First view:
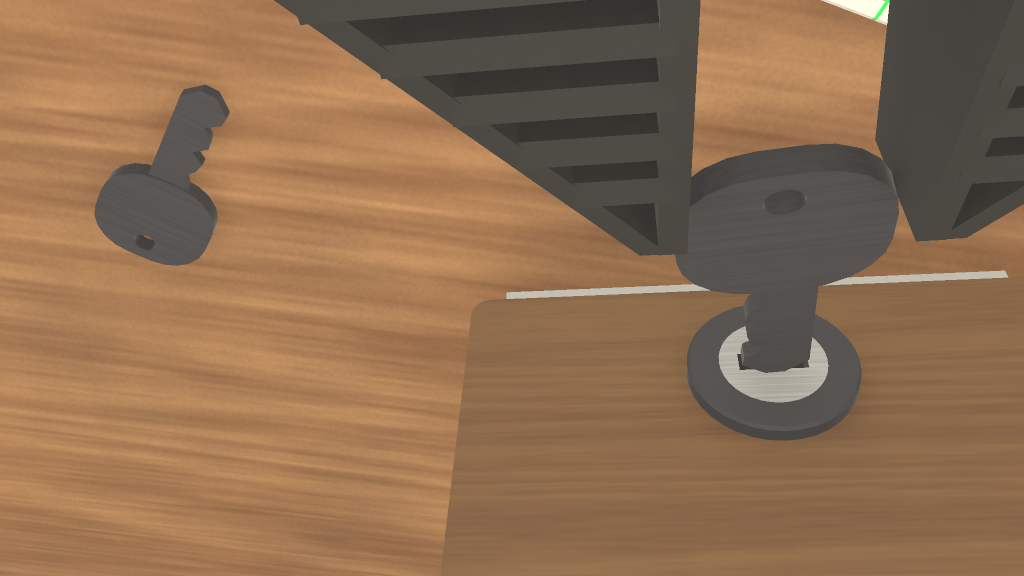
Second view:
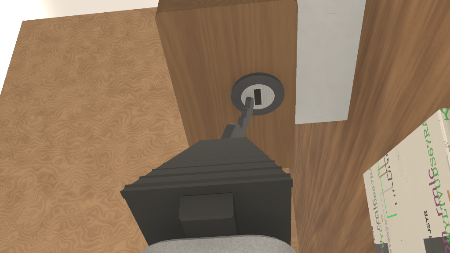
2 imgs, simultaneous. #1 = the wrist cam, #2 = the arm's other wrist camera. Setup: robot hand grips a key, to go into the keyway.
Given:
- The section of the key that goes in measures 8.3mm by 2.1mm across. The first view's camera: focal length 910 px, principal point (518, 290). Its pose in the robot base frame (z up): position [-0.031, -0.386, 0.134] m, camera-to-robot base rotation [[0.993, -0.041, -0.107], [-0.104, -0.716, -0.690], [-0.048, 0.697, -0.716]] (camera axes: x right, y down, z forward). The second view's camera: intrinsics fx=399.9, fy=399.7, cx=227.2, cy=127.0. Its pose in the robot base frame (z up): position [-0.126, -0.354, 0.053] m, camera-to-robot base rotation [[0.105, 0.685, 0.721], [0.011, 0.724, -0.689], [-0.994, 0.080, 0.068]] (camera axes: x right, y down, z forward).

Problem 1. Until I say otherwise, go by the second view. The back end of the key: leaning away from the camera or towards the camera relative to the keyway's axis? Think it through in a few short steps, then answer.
Tip at (251, 100)
20 mm back along its center line: (239, 131)
If it were straight, that would be at (254, 135)
The difference has a component of 3.7 px towards the camera
At about 1.75 px/mm, that's 3.7 / 1.75 = 2.1 mm
Its back end leans asin(2.1 / 20) = 6° that way, so its tip points away from the camera
So: Towards

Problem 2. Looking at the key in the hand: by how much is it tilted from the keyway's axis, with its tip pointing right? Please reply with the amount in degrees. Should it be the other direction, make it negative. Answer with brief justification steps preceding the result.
Tip at (251, 100)
20 mm back along its center line: (239, 131)
If it were straight, that would be at (254, 135)
The difference has a component of 14.1 px left
At about 2.58 px/mm, that's 14.1 / 2.58 = 5.5 mm
Its back end leans asin(5.5 / 20) = 16° that way, so its tip points right
So: 16

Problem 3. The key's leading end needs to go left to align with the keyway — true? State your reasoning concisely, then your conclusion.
Tip at (251, 100), keyway at (257, 97)
Gap along the axis ≈ 2.5 mm
Pushed straight in, it lands at (251, 96)
Its miss has a component of 6.7 px left
Scale that way ≈ 2.34 px/mm
Offset = 6.7 / 2.34 = 2.9 mm
So: No
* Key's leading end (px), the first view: (774, 364)
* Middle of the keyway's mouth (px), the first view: (772, 360)
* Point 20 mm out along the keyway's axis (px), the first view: (787, 250)
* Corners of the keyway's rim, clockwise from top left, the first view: (737, 354), (805, 351), (809, 367), (739, 370)
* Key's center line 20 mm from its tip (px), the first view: (777, 290)
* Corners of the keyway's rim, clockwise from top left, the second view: (253, 89), (260, 88), (261, 104), (255, 105)
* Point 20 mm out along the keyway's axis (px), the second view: (260, 131)
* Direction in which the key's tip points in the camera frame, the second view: [0.27, -0.64, 0.72]
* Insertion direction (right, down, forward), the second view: [-0.01, -0.72, 0.69]
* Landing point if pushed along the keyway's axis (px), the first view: (772, 377)

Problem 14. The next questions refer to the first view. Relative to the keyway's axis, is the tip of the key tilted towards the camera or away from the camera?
Away

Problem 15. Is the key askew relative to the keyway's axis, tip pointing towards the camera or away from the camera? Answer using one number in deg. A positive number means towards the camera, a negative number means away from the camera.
-17
